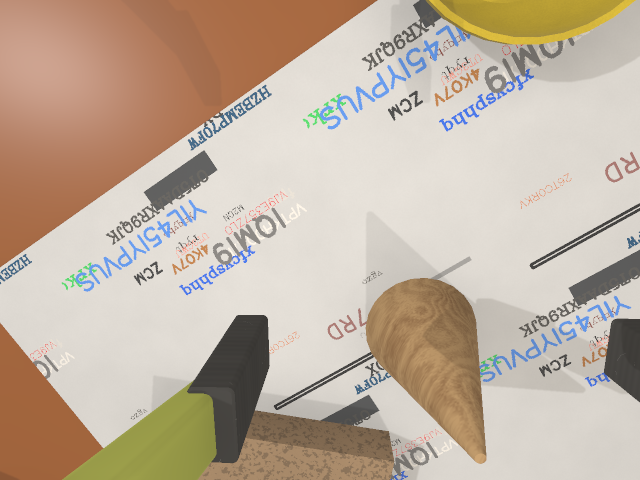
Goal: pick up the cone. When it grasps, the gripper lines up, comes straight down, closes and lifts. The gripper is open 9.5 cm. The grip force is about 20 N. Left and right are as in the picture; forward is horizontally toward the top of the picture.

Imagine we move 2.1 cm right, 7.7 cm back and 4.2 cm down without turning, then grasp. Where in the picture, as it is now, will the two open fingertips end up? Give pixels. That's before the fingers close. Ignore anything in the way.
(339, 463) and (565, 470)

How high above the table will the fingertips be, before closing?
8.2 cm

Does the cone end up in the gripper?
No
